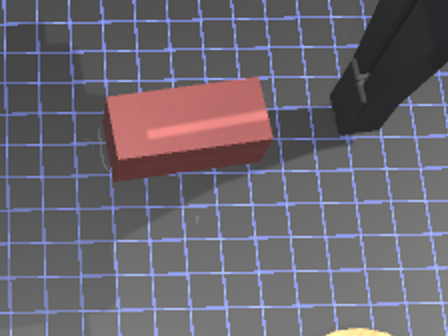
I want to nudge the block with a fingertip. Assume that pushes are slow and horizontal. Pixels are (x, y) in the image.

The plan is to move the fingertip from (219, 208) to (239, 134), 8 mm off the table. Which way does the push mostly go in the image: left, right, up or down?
up

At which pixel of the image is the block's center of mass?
(184, 130)

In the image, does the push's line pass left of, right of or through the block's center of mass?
Right of it

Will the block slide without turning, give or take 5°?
No
